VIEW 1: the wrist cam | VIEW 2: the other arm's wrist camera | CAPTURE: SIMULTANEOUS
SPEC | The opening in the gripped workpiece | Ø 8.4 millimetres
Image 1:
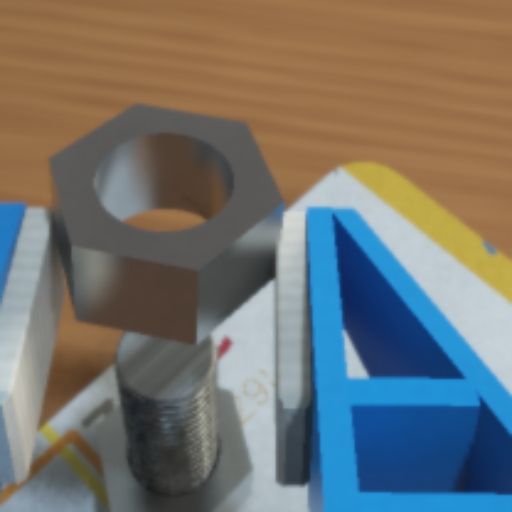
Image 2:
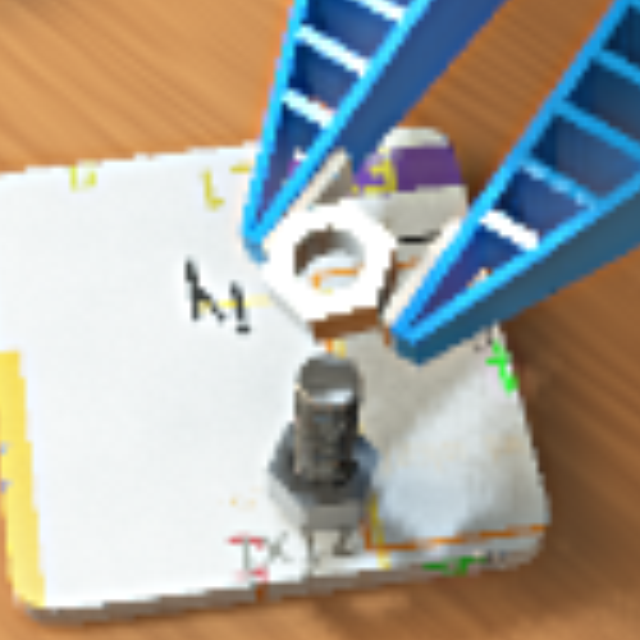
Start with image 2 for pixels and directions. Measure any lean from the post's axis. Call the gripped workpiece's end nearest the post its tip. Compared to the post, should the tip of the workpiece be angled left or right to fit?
Left.

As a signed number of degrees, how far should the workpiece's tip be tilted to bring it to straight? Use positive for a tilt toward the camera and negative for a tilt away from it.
+10°

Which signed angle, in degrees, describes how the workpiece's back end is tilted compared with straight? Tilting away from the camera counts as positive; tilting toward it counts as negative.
-10°

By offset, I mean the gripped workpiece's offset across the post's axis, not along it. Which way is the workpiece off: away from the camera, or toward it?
away

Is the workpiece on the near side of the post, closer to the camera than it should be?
No

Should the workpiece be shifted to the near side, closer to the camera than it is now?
Yes
